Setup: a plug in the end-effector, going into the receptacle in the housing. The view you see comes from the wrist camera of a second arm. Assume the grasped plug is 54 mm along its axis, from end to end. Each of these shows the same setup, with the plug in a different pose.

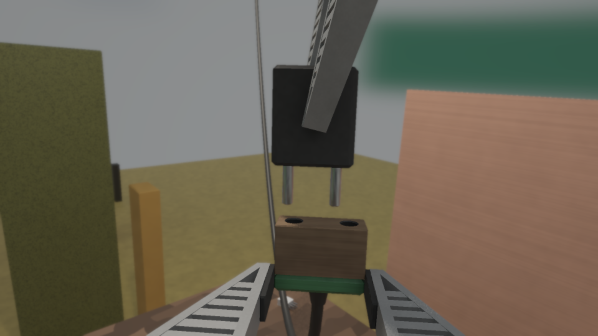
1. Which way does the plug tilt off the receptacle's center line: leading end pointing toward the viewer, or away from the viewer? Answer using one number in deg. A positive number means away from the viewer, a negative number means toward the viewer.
0
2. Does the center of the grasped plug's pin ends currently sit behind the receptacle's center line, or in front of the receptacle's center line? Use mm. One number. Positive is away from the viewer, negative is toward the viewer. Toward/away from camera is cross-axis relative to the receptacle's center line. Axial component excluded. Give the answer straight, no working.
+20
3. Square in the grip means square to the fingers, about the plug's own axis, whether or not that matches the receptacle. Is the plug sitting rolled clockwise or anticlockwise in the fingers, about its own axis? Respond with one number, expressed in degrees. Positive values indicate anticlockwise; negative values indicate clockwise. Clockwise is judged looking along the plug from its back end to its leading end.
-8
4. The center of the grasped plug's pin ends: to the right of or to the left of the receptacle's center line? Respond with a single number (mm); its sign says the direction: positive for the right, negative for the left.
-4
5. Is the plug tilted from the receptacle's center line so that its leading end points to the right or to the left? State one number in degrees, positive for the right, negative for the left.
0
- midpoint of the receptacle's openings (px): (321, 221)
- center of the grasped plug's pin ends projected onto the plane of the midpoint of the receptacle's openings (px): (310, 205)
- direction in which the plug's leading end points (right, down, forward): [-0.03, 0.99, 0.16]

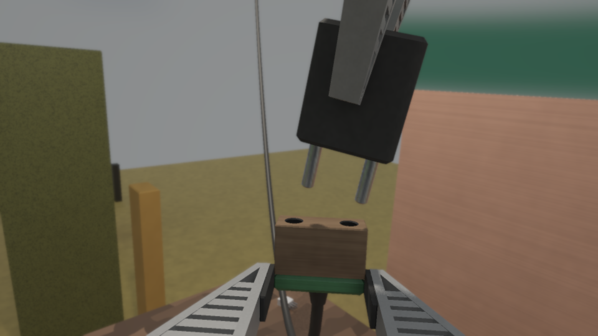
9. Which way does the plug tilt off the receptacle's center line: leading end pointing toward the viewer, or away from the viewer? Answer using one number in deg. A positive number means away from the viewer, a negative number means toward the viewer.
+9
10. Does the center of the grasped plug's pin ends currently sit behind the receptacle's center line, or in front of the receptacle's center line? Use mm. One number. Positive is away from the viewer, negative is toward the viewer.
+1
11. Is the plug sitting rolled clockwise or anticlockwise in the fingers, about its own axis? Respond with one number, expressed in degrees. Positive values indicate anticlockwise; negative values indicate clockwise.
+1
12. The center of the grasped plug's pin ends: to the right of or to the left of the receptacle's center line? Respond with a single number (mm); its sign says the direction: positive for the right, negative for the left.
+4
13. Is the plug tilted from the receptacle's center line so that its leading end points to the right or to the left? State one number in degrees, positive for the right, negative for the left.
-10
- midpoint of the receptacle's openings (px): (321, 221)
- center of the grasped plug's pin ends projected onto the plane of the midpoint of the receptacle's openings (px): (332, 222)
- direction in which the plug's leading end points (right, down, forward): [-0.20, 0.93, 0.32]

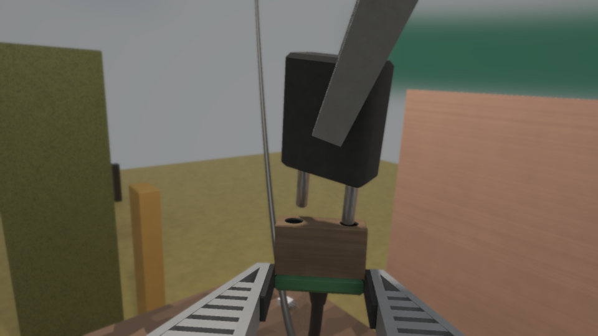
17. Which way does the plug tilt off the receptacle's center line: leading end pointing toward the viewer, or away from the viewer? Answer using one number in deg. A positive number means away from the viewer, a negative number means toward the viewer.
+12
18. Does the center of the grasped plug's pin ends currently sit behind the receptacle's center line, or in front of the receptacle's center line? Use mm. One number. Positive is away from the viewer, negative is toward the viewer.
+4
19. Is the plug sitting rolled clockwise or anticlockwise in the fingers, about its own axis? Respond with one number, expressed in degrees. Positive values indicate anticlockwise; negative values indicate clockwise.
-30
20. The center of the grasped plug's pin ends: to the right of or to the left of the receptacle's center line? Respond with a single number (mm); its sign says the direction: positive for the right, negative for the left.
+1
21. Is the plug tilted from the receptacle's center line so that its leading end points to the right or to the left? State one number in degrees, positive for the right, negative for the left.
-3
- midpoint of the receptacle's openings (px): (321, 221)
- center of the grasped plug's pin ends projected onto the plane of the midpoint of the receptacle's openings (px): (323, 219)
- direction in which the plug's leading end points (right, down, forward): [-0.06, 0.93, 0.37]

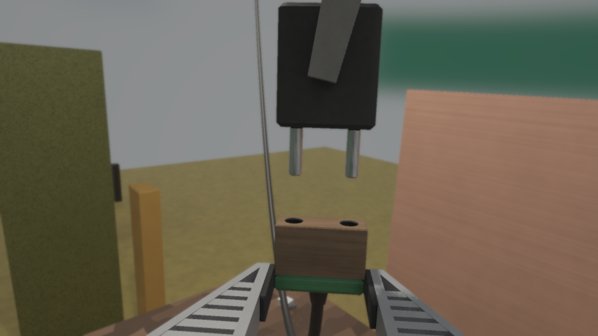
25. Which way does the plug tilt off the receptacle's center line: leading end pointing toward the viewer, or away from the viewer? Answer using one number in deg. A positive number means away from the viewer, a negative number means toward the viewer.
0
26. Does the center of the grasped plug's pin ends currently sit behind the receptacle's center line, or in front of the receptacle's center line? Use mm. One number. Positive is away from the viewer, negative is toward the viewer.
0
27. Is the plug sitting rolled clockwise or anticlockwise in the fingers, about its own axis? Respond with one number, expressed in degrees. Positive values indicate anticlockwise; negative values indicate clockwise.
0
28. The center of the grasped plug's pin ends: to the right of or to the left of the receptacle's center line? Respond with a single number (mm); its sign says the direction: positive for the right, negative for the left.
0
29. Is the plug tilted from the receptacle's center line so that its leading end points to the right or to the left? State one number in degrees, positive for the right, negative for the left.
0
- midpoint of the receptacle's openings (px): (321, 221)
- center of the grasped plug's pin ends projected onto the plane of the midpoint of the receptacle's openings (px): (321, 221)
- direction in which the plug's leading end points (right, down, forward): [-0.03, 0.99, 0.16]

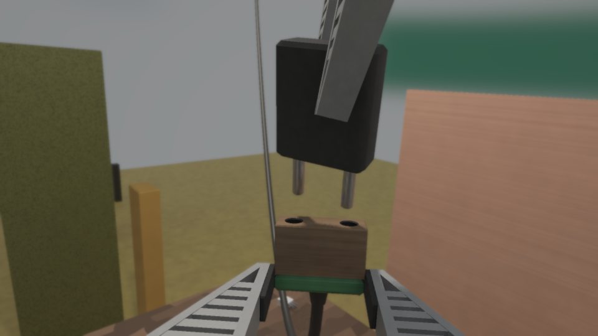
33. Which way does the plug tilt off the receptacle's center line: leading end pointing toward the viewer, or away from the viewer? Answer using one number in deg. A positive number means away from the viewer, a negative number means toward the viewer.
+16
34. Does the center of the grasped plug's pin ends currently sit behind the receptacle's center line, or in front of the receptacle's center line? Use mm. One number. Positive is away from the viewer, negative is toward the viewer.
+6
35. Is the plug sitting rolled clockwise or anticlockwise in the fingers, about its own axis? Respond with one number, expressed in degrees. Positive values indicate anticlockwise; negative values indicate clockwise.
-30
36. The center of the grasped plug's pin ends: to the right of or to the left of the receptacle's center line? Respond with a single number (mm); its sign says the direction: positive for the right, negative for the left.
0
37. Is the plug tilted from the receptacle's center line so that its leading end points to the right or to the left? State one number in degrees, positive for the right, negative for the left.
-1
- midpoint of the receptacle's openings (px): (321, 221)
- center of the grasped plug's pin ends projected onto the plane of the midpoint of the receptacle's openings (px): (320, 217)
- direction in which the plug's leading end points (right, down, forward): [-0.03, 0.90, 0.43]

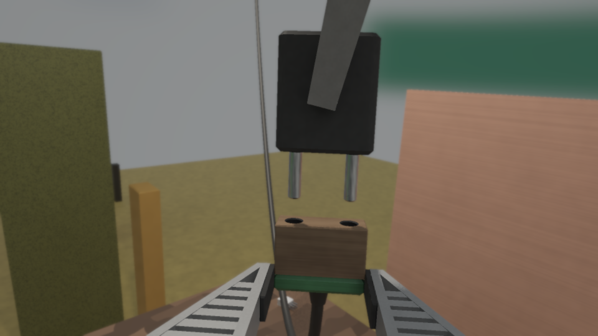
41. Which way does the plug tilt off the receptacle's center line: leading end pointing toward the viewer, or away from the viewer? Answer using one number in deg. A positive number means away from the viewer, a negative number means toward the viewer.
-1
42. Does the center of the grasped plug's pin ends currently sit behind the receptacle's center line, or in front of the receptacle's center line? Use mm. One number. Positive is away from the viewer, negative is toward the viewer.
0
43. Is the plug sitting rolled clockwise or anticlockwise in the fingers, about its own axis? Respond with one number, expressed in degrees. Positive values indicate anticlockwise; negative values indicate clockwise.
0
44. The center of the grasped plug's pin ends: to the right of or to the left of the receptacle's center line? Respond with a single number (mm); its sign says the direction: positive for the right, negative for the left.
0
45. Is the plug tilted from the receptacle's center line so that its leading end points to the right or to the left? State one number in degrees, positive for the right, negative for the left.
0
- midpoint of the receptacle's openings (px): (321, 221)
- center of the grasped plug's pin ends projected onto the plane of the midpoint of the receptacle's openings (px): (321, 222)
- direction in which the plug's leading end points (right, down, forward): [-0.04, 0.99, 0.15]

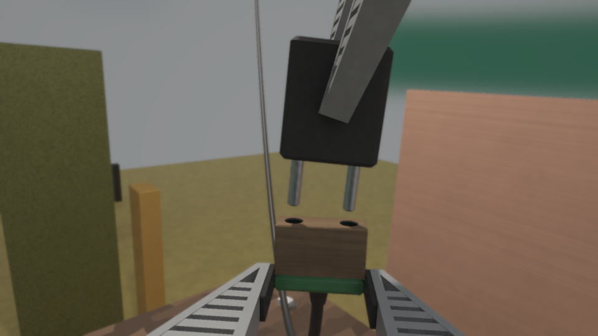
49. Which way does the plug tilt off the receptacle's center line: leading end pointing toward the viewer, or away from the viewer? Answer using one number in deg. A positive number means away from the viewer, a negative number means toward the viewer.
+1
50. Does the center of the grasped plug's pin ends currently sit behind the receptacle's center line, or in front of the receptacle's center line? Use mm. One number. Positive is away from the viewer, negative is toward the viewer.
0
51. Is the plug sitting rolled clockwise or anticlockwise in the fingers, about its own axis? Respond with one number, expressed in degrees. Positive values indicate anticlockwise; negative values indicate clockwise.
-3
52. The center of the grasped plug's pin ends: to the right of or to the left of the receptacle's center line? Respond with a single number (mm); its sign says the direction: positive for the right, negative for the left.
0
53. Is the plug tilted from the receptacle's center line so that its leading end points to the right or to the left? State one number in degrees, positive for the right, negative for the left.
-4
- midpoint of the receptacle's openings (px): (321, 221)
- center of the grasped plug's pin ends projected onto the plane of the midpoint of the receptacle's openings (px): (320, 222)
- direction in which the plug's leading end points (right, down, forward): [-0.11, 0.98, 0.19]

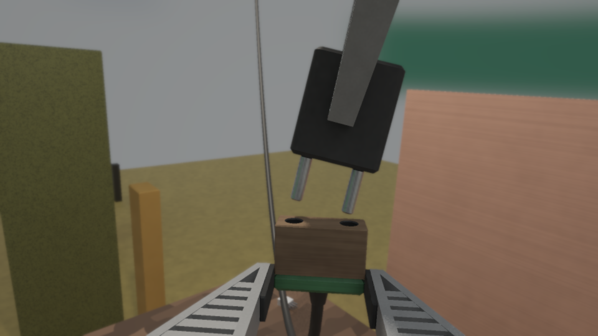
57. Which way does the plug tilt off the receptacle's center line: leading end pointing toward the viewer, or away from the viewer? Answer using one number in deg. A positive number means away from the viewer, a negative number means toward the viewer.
-5
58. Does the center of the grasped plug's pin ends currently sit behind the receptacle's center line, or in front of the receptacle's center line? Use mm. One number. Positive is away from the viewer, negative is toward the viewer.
+7
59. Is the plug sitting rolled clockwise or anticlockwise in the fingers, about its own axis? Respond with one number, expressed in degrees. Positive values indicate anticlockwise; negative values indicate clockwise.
-1
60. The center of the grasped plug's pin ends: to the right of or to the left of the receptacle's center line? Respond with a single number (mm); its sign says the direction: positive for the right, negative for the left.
0
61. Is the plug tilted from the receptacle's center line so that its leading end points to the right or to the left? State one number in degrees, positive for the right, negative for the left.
-12
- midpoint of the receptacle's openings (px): (321, 221)
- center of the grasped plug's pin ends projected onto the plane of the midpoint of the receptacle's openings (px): (321, 216)
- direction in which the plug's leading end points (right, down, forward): [-0.24, 0.97, 0.08]
